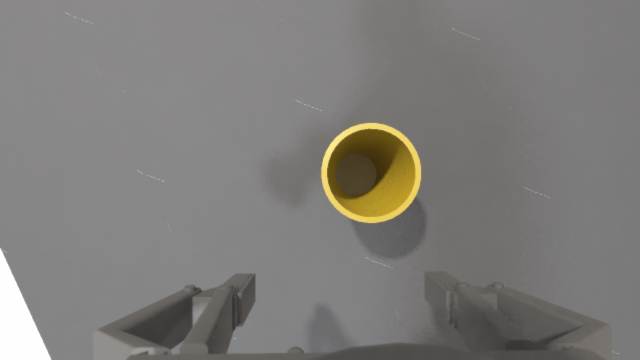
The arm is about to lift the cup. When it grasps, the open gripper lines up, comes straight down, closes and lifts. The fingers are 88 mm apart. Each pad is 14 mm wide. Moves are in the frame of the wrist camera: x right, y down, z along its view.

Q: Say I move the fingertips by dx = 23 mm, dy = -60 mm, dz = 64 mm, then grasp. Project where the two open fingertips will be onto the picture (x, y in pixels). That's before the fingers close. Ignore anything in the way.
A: [304, 174] and [426, 172]

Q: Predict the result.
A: It's held firmly, and lifts cleanly.
